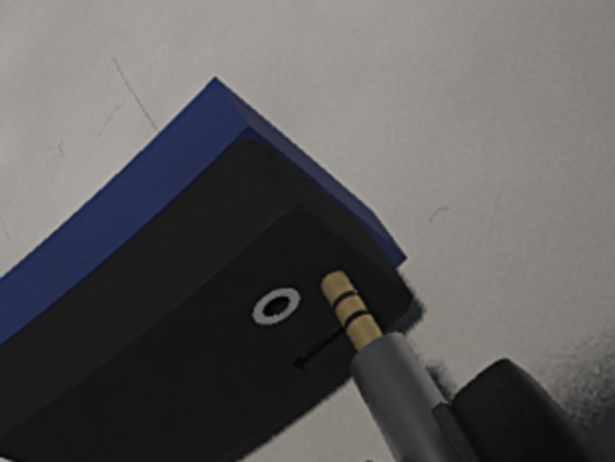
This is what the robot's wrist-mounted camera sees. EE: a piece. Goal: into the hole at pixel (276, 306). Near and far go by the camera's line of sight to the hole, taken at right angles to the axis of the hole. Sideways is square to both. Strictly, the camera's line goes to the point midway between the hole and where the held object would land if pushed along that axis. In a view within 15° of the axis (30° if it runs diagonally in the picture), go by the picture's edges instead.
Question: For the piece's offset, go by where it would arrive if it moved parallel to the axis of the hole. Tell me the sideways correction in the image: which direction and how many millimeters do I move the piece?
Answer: Left, 8 mm
